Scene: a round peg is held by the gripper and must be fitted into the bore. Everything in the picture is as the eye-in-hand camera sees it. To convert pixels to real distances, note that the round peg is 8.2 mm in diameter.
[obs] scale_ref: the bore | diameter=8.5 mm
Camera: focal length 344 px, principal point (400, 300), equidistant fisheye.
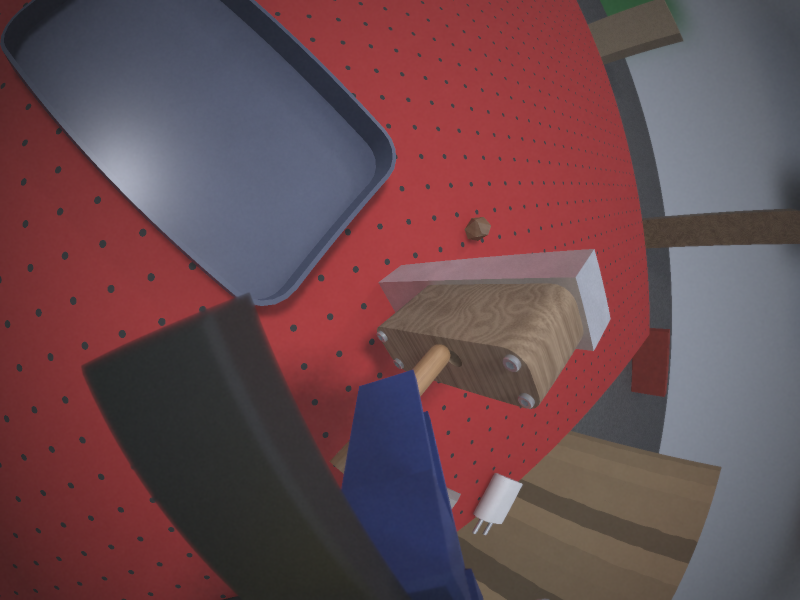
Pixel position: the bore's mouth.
(452, 358)

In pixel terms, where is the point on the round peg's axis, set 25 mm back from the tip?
(402, 399)

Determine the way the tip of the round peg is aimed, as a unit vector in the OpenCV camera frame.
[0.62, -0.63, 0.46]

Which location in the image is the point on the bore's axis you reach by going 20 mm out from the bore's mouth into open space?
(416, 395)

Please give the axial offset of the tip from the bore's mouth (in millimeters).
0

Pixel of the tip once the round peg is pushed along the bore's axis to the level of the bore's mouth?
(445, 347)

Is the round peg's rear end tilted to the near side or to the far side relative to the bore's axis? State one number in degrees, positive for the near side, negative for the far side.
-1

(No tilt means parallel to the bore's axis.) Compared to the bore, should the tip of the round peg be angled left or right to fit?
Right.

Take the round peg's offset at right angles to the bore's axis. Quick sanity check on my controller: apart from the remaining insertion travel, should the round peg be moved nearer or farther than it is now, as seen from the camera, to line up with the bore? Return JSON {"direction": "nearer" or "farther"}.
{"direction": "farther"}
